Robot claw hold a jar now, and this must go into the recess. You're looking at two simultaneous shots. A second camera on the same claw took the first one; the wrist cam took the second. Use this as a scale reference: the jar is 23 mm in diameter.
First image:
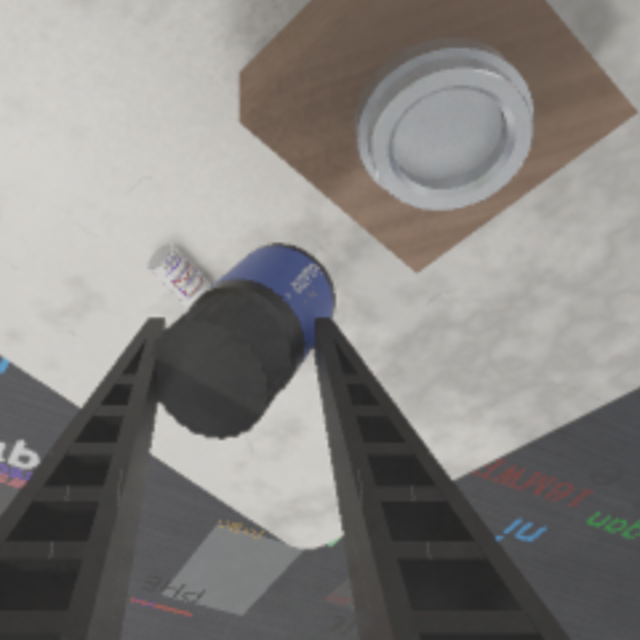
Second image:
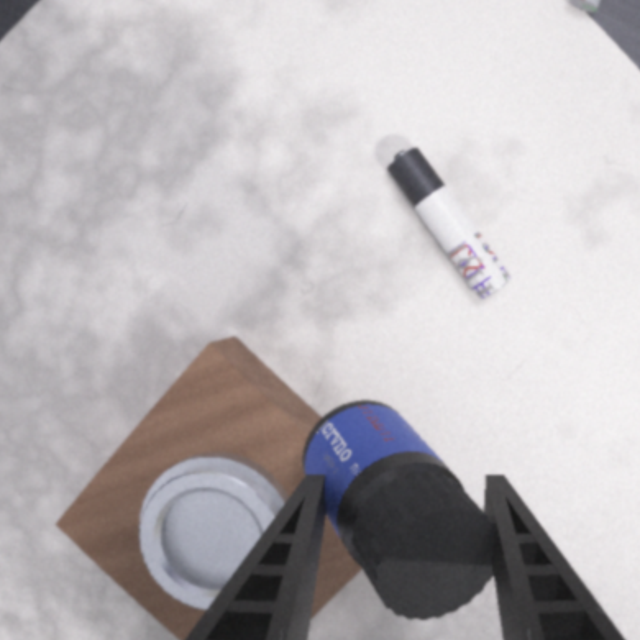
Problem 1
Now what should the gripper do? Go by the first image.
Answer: Tilt the jar's tail end 16° to the right and 23° further from the camera, pivoting on its leading end. Shift the jar 42 mm to the right and 15 mm nearer to the camera. Then push it straight in.
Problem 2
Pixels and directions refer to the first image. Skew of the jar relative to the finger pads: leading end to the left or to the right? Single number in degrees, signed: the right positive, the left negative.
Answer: 22
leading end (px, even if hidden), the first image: [286, 290]
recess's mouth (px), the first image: [451, 144]
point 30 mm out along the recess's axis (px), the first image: [491, 222]
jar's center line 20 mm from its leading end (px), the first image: [254, 327]
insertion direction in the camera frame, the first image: [0.00, -0.55, 0.83]
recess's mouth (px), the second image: [208, 543]
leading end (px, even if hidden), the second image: [354, 448]
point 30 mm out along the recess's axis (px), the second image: [173, 589]
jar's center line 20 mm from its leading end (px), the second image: [389, 497]
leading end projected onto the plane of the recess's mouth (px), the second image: [359, 432]
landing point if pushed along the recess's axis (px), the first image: [283, 244]
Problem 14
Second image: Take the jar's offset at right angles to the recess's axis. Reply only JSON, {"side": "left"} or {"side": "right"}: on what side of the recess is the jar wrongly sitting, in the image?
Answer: {"side": "right"}
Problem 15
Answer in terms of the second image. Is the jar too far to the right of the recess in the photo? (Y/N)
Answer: Y
